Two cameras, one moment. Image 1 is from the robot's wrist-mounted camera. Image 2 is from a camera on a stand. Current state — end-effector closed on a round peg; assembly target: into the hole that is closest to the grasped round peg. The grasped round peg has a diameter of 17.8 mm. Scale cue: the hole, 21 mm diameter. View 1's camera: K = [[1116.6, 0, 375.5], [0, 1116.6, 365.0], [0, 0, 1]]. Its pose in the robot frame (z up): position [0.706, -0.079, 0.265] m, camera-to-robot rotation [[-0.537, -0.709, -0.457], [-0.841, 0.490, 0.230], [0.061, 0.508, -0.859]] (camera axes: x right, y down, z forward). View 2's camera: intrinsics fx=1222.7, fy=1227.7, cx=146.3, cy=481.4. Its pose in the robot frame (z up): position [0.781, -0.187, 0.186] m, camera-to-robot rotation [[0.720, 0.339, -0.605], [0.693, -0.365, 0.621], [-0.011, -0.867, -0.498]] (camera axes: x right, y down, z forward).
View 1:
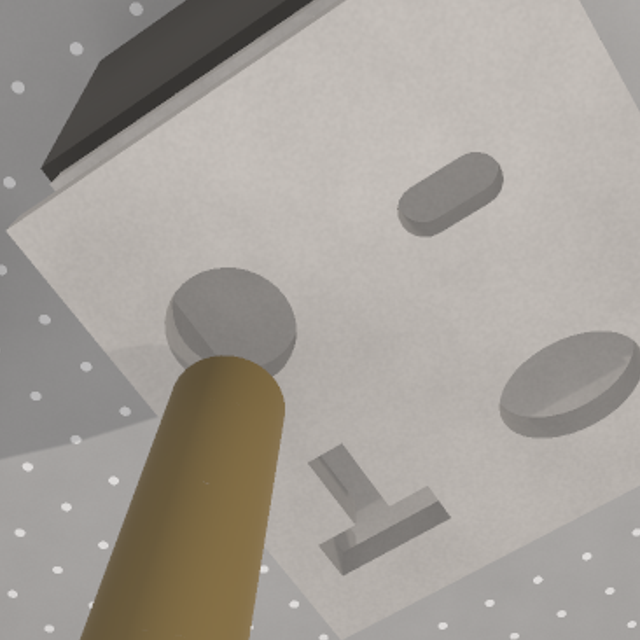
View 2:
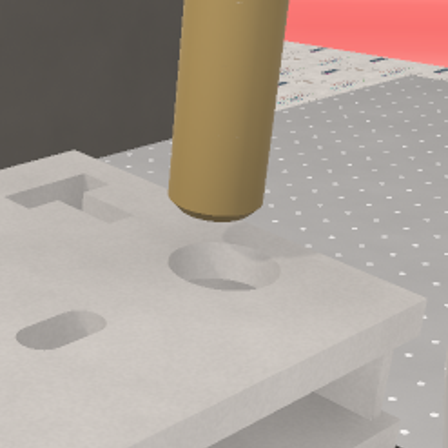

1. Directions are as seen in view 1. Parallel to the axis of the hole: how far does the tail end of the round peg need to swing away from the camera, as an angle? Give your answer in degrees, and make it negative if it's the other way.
0

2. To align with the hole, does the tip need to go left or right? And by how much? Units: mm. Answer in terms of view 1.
3 mm left

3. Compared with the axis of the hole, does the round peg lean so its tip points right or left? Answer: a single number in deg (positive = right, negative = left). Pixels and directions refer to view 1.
0

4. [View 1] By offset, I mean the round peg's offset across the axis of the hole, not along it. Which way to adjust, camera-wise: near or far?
Near.

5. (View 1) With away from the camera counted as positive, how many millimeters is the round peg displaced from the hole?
9 mm
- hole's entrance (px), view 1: (230, 329)
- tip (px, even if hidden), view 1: (229, 401)
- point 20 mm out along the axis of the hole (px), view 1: (214, 384)
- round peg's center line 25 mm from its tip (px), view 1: (207, 485)
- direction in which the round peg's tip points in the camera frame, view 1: [0.00, -0.42, 0.91]
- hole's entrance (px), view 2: (224, 265)
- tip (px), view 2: (214, 207)
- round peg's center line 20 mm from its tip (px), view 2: (225, 100)
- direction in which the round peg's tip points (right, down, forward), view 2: [-0.07, 0.82, 0.56]
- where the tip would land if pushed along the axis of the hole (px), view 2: (210, 245)
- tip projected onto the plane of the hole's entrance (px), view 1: (234, 380)

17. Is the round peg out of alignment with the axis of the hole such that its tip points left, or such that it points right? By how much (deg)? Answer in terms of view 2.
0°
